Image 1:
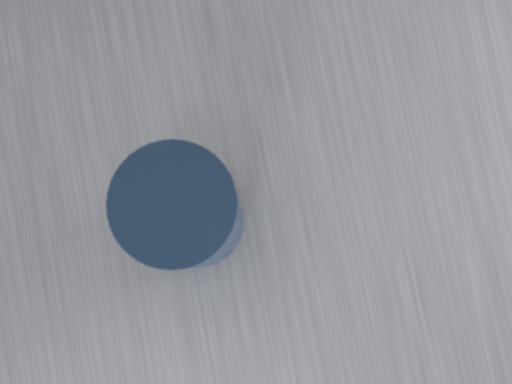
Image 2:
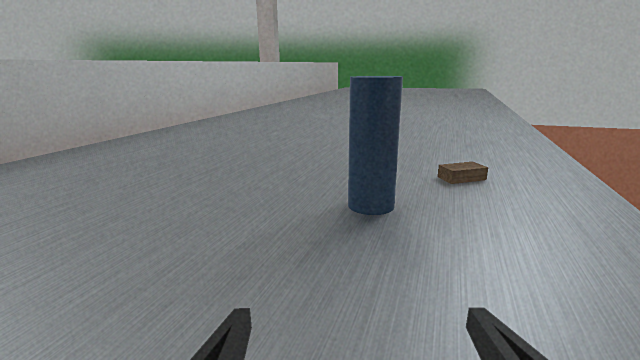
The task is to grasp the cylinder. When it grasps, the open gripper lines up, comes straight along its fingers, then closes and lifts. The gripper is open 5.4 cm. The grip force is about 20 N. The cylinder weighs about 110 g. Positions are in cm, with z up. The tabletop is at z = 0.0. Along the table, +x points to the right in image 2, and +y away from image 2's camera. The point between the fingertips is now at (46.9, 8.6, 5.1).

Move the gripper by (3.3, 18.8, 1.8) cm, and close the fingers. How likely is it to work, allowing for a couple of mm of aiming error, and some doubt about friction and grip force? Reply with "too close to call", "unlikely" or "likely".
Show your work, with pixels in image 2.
Open fingertips: (339, 123) and (410, 122)
Their height above the table: 6.9 cm
Way in: clear.
The fingers overlap it by 1.7 cm from their tips.
Width at the pads: 3.7 cm
Once gripped, the pads press on it about 5° from head-on.
Weight: about 110 g
Center of mass: (373, 145)
The pads can hold that.
Answer: likely

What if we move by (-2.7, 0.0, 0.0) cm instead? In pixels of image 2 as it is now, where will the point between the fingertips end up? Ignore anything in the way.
(252, 318)

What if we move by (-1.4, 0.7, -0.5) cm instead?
(304, 316)
